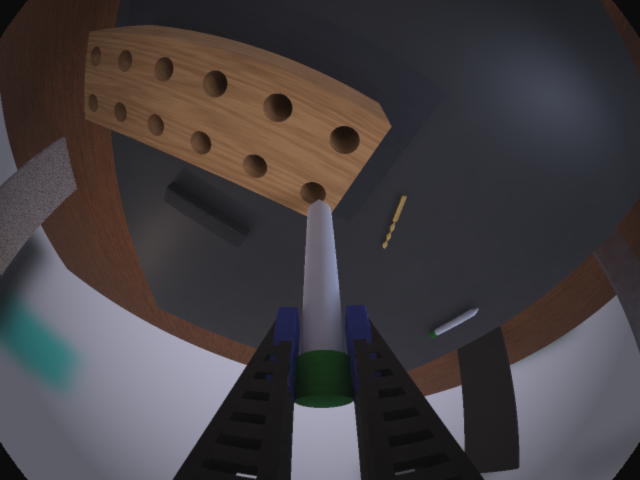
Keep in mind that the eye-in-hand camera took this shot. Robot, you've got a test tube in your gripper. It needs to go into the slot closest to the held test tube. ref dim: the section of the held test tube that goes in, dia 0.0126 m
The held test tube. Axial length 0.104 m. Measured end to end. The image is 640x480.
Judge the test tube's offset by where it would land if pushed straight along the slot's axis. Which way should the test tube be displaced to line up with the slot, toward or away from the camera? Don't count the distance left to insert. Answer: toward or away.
toward
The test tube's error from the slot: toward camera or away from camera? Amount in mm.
Away from camera, 4 mm.
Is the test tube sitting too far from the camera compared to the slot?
Yes
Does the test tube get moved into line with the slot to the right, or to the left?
left
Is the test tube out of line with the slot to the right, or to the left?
right
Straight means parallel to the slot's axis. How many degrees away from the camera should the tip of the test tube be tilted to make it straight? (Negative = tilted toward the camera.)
-8°
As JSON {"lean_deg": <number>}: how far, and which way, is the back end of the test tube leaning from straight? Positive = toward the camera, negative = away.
{"lean_deg": 8}
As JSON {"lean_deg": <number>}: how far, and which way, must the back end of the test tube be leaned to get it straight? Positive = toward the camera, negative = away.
{"lean_deg": -8}
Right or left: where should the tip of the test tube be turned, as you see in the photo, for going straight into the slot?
right
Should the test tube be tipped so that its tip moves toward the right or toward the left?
Its tip should move toward the right.
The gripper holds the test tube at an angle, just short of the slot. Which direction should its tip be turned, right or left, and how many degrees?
Right, 7 degrees
